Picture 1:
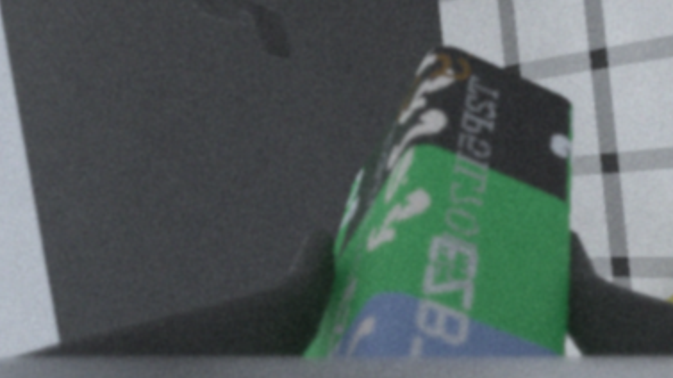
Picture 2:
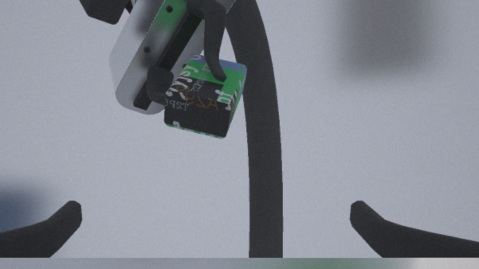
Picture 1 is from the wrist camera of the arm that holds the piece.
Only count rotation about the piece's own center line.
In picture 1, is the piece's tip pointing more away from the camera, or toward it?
away
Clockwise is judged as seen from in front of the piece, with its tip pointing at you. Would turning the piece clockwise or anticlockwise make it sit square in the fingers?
clockwise
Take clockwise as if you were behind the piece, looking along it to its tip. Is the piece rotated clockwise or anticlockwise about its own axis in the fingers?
clockwise
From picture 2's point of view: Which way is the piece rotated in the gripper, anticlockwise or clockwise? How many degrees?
anticlockwise, 25°
